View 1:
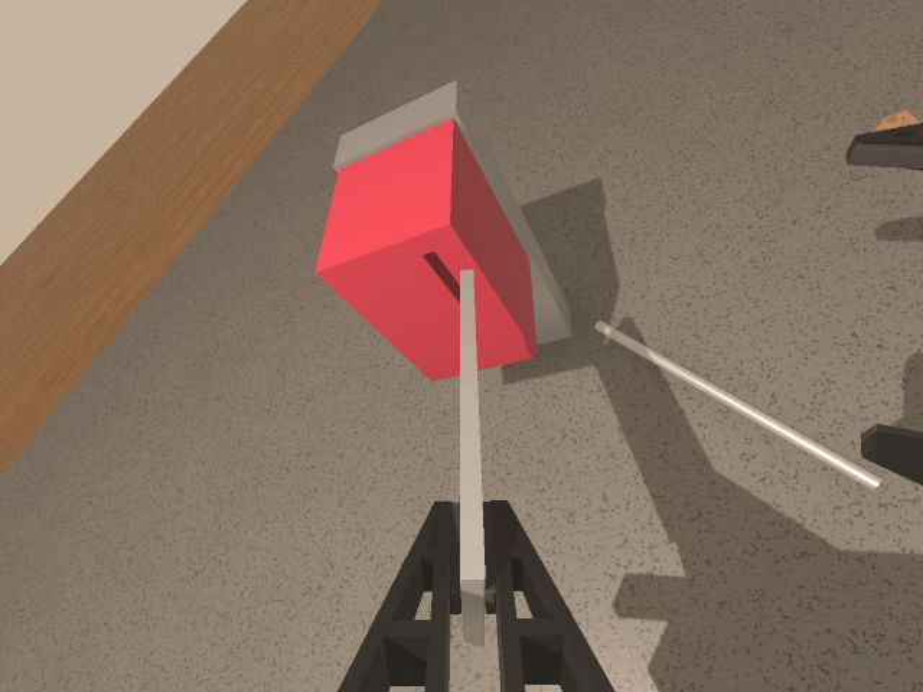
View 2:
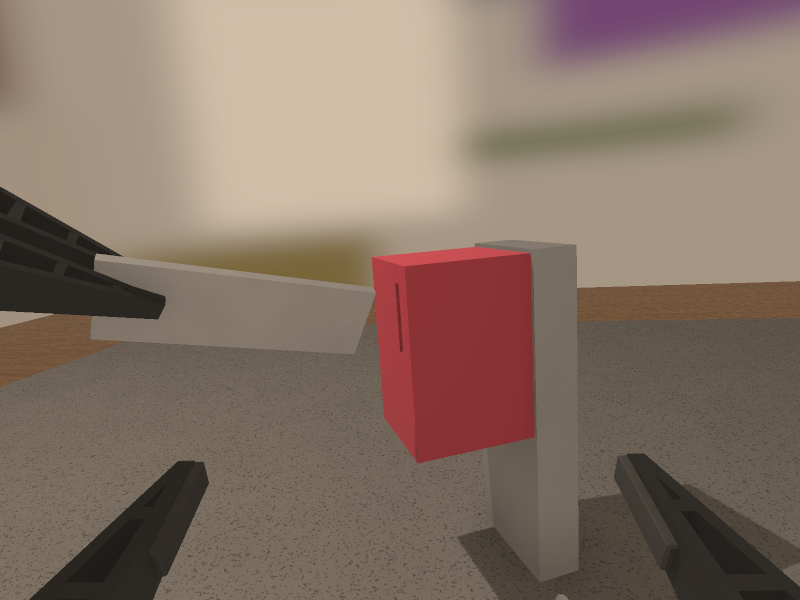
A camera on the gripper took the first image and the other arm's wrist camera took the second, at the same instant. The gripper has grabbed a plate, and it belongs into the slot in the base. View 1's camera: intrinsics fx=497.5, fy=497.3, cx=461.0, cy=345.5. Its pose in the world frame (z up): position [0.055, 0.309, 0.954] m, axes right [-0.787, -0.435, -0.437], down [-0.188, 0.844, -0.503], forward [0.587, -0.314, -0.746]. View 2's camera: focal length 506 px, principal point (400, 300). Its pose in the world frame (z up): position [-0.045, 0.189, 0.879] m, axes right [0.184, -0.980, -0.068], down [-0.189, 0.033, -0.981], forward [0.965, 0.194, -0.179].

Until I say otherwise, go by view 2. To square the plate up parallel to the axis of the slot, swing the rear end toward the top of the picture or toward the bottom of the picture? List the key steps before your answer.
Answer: Tip at (363, 321)
50 mm back along its center line: (241, 310)
If it were straight, that would be at (239, 338)
The difference has a component of 26.5 px toward the top of the picture
At about 2.6 px/mm, that's 26.5 / 2.6 = 10.2 mm
Its rear end leans asin(10.2 / 50) = 12° that way, so its tip points toward the bottom of the picture
Answer: down
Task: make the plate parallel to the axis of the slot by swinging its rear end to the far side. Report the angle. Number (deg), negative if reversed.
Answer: 11
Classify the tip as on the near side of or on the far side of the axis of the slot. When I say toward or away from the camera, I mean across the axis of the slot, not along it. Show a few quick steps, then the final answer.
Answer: View 2: tip at (363, 321), slot at (399, 318)
View 1: tip at (467, 309), slot at (449, 281)
Let g be the gap along the axis, d the offset away from view 2's camera, and s the offset downward in view 2
s ≈ -0.8 mm
In view 2 it looks 14.9 mm out along the axis: 0.96 g + 0.28 d = 14.9
In view 1 it looks 6.4 mm across the axis (right is positive): -0.75 d + 0.66 s = 6.4
Solving: g = 18.2 mm, d = -9.2 mm
Answer: near side
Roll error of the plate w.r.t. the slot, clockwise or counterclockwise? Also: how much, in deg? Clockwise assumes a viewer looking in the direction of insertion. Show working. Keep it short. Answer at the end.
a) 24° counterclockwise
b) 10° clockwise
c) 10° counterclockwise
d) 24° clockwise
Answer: Across its tip, its midline runs from (353, 351) to (374, 290)
Matched to the slot, that would run from (358, 358) to (369, 284)
So it's rolled about 24° clockwise
Answer: d
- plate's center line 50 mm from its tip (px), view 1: (469, 422)
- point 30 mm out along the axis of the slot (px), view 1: (447, 348)
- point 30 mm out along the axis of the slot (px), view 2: (333, 327)
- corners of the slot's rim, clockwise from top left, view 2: (395, 282), (398, 284), (403, 354), (400, 351)
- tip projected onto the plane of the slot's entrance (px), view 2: (405, 316)
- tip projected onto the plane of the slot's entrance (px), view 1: (467, 269)
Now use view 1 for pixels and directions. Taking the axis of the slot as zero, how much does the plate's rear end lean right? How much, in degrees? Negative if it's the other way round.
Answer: 0
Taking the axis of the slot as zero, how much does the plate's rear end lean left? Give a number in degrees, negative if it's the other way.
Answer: 0
